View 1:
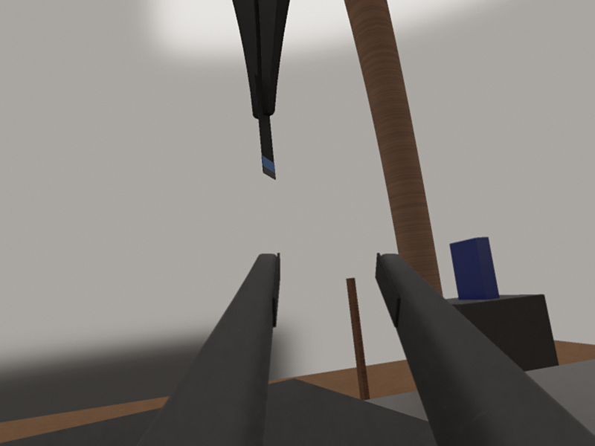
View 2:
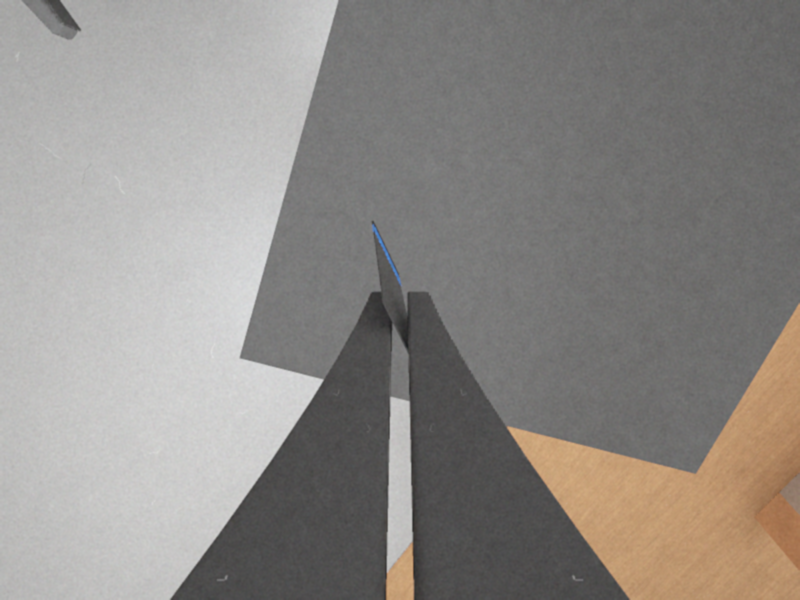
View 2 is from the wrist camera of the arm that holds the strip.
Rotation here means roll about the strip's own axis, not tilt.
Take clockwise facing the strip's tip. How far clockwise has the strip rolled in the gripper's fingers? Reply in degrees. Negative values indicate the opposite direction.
24
